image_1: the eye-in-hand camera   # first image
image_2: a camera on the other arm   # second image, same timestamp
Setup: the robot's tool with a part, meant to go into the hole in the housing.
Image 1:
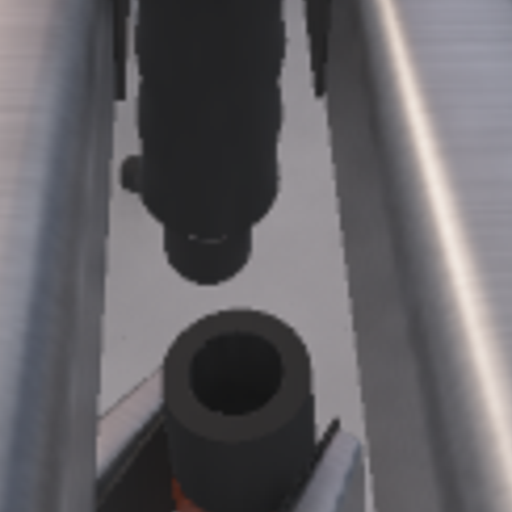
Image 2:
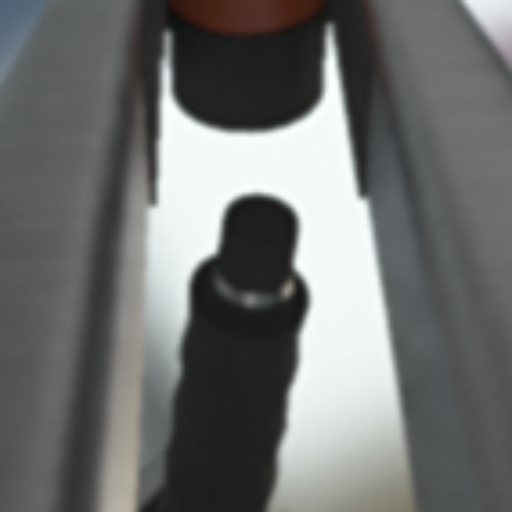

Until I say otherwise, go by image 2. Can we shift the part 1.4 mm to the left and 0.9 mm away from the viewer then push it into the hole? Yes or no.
No. Swing the part's back end 8° to the right and 3° away from the viewer, pivoting on its tip. Then make that move, and push it straight in.
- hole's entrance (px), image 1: (236, 371)
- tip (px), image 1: (207, 248)
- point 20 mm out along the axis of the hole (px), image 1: (221, 227)
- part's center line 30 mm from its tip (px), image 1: (210, 29)
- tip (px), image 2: (262, 217)
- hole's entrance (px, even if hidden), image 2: (248, 84)
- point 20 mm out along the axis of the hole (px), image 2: (249, 229)
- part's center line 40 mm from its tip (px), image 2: (219, 477)
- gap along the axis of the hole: 17.4 mm
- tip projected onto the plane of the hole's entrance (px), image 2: (261, 88)
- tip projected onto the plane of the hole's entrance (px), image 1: (220, 373)
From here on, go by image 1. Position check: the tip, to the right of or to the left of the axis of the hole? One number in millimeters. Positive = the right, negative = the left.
-1.6
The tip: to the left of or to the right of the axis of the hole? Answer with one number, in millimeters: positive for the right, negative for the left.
-1.6
